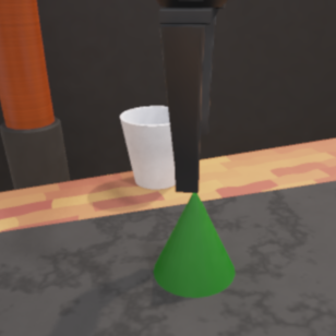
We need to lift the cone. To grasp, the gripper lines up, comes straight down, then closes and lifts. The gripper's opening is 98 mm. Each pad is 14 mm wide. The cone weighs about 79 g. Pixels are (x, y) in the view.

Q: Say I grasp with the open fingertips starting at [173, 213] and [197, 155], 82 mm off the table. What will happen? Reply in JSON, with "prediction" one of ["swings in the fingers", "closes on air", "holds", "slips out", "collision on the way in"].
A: {"prediction": "closes on air"}
